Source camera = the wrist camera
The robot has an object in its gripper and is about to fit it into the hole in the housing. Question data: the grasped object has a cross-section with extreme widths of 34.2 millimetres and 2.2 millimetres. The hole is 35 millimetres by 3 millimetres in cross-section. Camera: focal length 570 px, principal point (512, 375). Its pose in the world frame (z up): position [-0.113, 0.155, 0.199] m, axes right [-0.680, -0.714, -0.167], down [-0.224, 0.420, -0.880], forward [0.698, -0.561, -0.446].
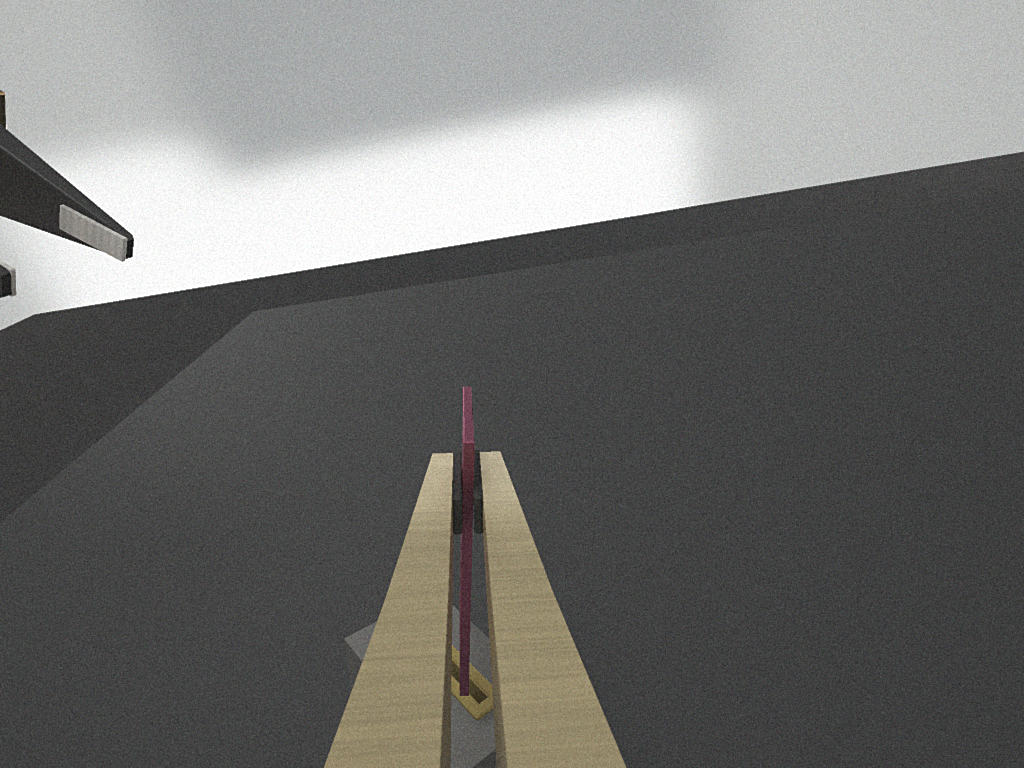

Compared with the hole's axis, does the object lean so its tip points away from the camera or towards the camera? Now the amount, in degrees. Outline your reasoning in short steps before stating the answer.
Tip at (463, 641)
50 mm back along its center line: (466, 470)
If it were straight, that would be at (458, 471)
The difference has a component of 0.7 px away from the camera
At about 2.01 px/mm, that's 0.7 / 2.01 = 0.3 mm
Its tail end leans asin(0.3 / 50) = 0° that way
So: 0 degrees
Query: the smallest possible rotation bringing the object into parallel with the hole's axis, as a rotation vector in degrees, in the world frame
[-2, 1, 0]
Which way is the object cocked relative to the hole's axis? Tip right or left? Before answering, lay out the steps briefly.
Tip at (463, 641)
50 mm back along its center line: (466, 470)
If it were straight, that would be at (458, 471)
The difference has a component of 9.0 px right
At about 4.27 px/mm, that's 9.0 / 4.27 = 2.1 mm
Its tail end leans asin(2.1 / 50) = 2° that way, so its tip points left
So: left
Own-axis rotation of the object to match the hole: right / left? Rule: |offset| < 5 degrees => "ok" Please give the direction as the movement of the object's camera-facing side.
right
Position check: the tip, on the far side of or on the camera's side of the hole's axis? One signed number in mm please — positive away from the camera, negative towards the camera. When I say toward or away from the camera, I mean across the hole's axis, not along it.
-6.3
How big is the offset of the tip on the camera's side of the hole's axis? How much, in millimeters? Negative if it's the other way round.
6.3
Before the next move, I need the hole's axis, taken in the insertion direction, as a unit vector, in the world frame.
[0.01, 0.22, -0.98]
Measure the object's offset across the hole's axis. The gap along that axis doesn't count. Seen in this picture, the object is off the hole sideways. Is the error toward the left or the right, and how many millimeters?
Toward the right, 5.3 mm
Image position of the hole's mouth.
(444, 658)
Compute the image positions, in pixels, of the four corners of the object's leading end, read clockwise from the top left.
(459, 597), (467, 597), (468, 696), (459, 696)
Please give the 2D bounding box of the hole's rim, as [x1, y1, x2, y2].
[407, 621, 488, 702]
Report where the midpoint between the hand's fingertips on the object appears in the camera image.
(466, 466)
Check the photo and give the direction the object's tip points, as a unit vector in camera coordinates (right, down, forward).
[-0.04, 0.95, 0.30]
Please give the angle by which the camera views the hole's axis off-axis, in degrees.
45 degrees
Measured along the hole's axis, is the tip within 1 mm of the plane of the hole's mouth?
no
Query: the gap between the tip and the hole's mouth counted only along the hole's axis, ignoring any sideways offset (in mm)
11.1 mm
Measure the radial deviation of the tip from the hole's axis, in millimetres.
8.2 mm
